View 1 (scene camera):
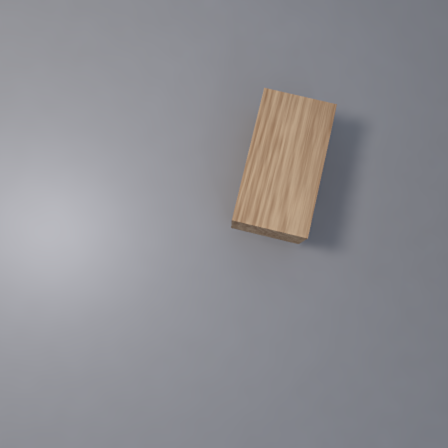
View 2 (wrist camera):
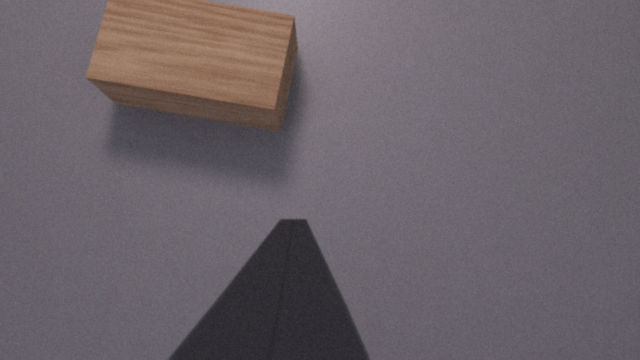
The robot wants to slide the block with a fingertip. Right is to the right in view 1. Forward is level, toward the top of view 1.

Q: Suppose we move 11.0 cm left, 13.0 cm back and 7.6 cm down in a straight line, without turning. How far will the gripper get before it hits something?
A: All the way
